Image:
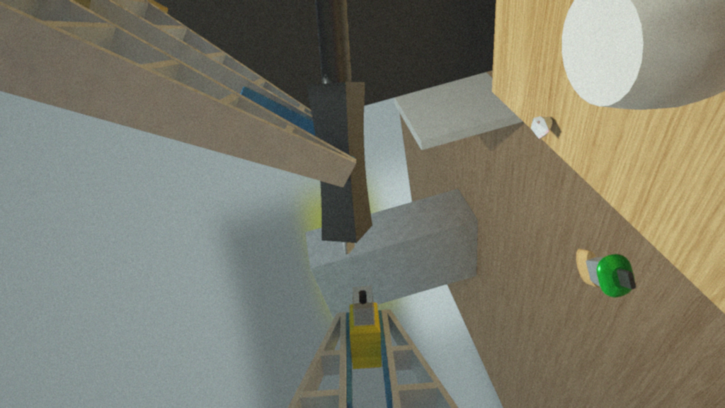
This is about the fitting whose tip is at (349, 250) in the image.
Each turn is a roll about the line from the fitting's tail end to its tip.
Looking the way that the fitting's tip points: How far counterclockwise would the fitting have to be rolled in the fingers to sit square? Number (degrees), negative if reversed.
21
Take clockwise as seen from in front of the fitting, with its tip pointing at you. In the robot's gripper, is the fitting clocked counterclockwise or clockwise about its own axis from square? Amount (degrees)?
Counterclockwise, 21°
